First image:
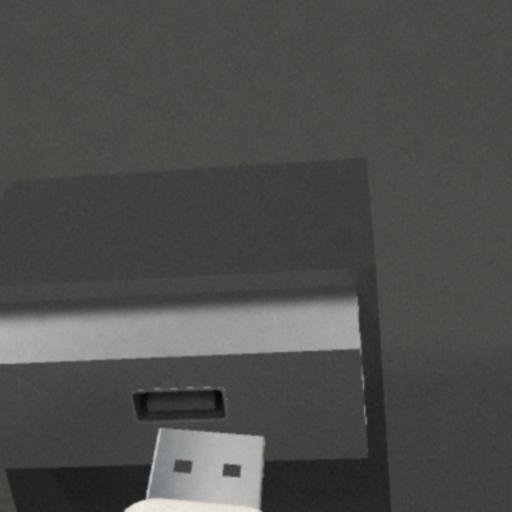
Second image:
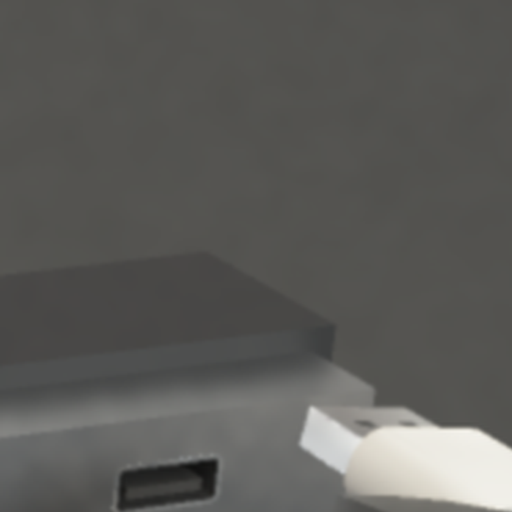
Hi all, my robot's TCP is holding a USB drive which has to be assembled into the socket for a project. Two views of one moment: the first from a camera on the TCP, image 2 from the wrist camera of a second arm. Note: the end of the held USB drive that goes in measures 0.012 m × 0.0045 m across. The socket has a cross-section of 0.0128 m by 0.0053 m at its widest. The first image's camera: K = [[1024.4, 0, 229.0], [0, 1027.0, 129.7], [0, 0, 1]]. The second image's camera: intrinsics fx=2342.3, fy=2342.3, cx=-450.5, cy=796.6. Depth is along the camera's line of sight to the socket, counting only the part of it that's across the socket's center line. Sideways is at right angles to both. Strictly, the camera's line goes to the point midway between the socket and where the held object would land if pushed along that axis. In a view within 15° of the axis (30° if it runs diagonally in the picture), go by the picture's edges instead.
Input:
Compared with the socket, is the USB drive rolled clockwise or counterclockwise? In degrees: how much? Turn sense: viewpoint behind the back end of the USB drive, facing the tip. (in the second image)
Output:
9° clockwise

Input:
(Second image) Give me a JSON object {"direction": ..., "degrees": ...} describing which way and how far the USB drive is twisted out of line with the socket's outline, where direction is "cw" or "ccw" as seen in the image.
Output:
{"direction": "cw", "degrees": 9}

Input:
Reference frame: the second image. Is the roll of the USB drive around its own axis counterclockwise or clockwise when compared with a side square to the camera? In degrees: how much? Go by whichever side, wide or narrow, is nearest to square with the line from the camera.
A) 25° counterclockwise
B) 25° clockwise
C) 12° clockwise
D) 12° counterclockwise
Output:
A
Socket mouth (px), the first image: [179, 405]
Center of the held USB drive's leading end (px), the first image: [211, 445]
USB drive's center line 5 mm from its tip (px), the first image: [207, 479]
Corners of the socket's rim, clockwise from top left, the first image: [132, 392], [221, 389], [226, 418], [137, 421]
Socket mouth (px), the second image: [167, 484]
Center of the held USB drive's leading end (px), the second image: [353, 426]
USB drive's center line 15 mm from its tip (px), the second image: [431, 476]
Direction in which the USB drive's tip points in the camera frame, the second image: [-0.24, -0.47, 0.85]
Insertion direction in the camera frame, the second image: [-0.24, -0.47, 0.85]
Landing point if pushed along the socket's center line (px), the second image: [246, 360]
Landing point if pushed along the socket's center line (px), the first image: [227, 321]

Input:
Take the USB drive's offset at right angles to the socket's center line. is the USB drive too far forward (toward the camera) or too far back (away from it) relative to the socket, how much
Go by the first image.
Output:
too far forward, 15.8 mm

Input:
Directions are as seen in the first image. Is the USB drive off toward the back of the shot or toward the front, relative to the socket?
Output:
Toward the front
